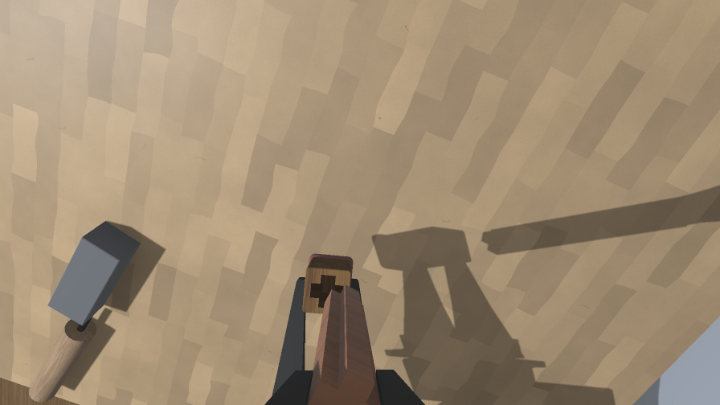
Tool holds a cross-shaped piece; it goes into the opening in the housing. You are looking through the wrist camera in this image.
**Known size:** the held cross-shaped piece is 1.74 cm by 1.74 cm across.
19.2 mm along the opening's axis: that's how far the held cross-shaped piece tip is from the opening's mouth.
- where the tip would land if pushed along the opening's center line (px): (344, 294)
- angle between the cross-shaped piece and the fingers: 0 degrees
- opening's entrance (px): (326, 291)
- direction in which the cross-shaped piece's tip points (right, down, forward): [-0.04, -0.02, 1.00]
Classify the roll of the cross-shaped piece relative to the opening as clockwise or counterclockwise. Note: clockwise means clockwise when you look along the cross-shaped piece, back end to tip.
clockwise
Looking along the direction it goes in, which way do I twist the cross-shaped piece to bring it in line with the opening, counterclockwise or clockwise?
Twist it 22° counterclockwise.
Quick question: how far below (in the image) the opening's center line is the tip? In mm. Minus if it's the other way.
2
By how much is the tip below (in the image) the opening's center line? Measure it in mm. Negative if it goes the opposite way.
2
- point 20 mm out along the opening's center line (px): (325, 301)
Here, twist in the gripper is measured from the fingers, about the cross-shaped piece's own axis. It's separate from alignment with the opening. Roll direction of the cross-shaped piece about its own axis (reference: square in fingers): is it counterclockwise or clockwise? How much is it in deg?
clockwise, 27 degrees
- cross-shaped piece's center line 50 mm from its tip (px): (344, 337)
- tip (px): (343, 303)
